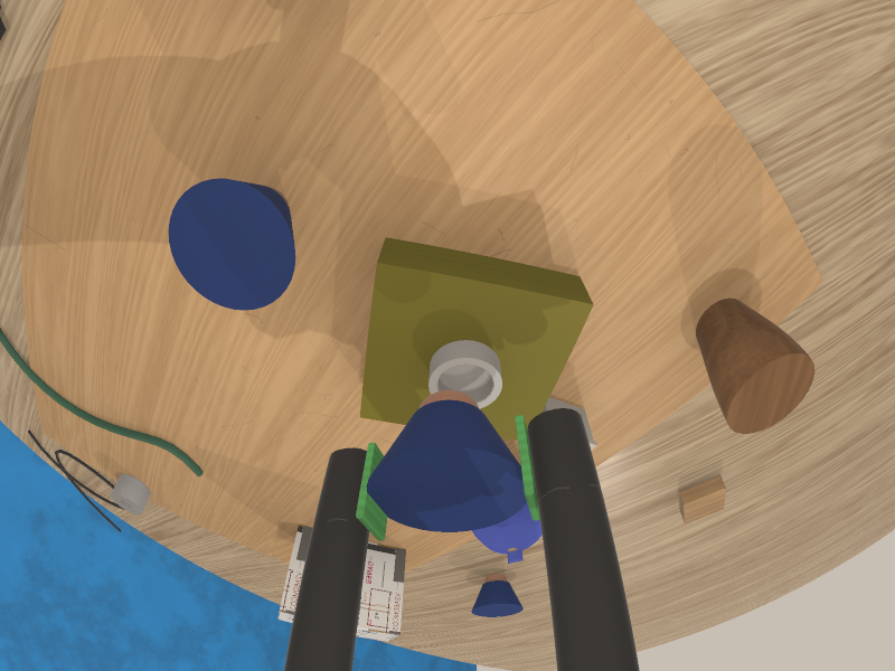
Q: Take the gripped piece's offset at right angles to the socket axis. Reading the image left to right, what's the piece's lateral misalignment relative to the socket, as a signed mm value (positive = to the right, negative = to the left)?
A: -5 mm
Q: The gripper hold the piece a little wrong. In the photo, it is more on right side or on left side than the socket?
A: Left side
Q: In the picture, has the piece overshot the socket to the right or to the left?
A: It has overshot to the left.
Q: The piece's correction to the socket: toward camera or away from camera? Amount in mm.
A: Away from camera, 3 mm.
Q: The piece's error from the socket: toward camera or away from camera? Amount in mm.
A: Toward camera, 3 mm.
